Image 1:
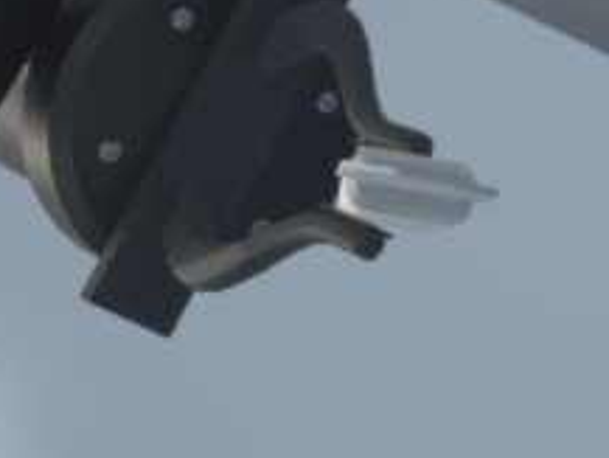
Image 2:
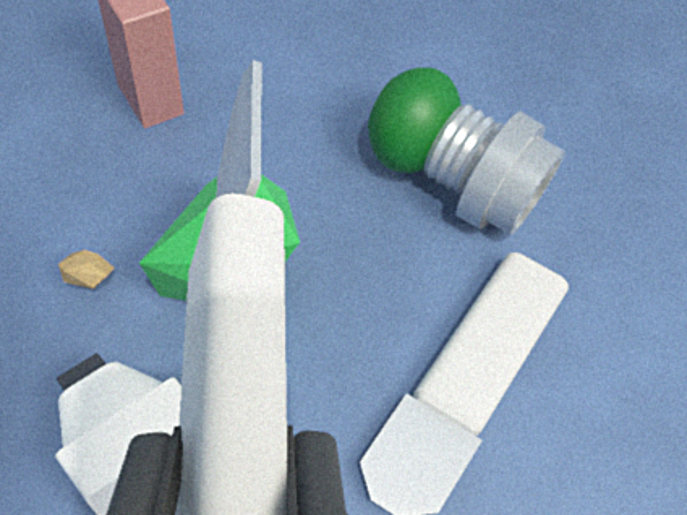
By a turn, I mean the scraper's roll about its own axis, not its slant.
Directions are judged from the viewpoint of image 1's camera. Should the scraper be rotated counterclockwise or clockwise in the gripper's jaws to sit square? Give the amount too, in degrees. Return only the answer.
Clockwise, 16°
